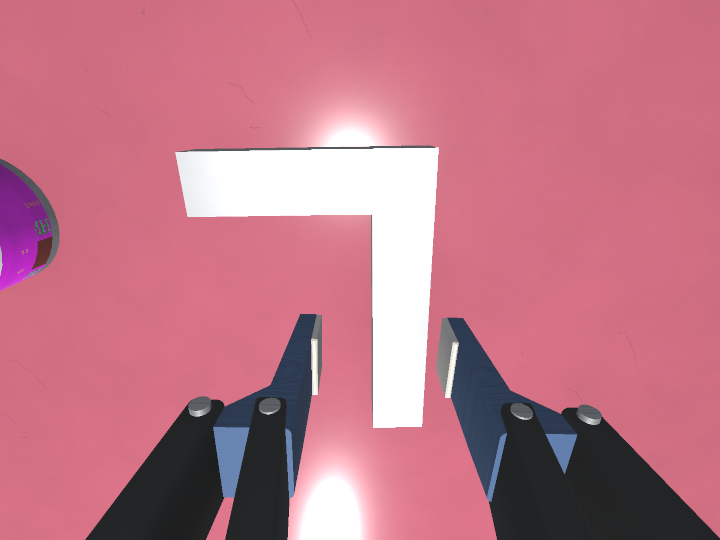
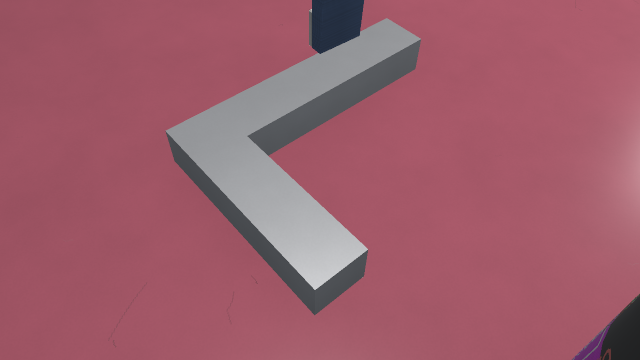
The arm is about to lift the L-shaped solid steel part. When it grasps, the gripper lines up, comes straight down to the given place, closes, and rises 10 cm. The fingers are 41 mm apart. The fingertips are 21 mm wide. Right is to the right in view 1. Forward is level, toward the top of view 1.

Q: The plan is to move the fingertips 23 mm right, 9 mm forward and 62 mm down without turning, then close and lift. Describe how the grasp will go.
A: A finger hits the L-shaped solid steel part on the way in.

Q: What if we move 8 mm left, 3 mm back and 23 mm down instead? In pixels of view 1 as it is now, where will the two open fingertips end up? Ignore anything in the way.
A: [307, 315] and [406, 318]

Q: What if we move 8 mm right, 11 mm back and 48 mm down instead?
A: [349, 306] and [433, 308]

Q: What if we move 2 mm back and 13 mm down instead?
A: [325, 326] and [431, 329]

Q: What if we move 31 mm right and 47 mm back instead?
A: [405, 441] and [508, 443]
